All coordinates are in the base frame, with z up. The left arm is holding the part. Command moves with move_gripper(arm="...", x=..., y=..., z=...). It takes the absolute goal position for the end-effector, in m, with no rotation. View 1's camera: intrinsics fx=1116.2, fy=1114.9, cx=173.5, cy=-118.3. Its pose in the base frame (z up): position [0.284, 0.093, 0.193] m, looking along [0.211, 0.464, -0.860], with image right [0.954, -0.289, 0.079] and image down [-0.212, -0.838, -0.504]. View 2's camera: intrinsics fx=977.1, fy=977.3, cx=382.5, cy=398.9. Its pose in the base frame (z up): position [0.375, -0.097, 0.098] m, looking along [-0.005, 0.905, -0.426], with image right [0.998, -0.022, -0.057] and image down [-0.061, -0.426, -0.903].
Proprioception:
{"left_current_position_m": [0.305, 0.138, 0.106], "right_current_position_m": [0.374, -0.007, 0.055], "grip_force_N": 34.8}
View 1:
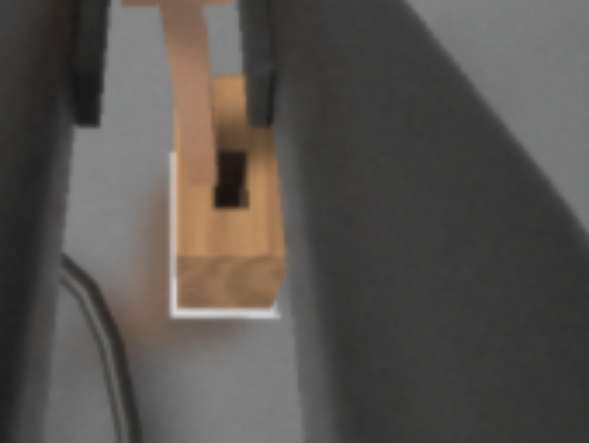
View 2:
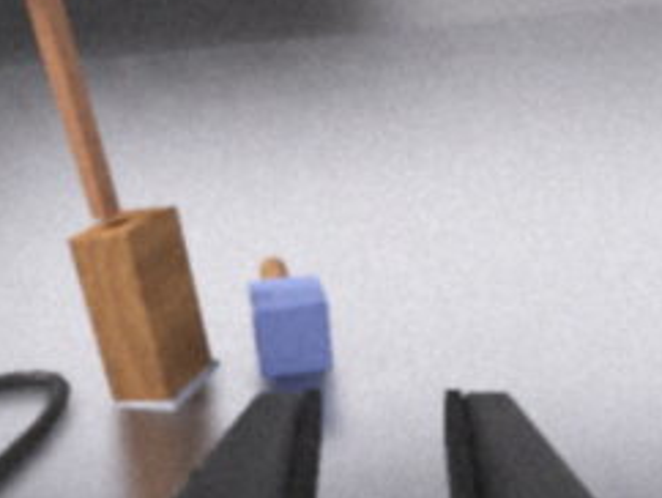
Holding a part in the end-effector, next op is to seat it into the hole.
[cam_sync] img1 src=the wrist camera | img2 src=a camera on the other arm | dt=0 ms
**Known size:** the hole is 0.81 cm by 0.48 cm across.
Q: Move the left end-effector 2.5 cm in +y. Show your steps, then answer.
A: Now at [0.305, 0.138, 0.106]
Move by [0.000, 0.025, 0.000]
x: 0.305 + 0.000 = 0.305
y: 0.138 + 0.025 = 0.163
z: 0.106 + 0.000 = 0.106
So: move_gripper(arm="left", x=0.305, y=0.163, z=0.106)
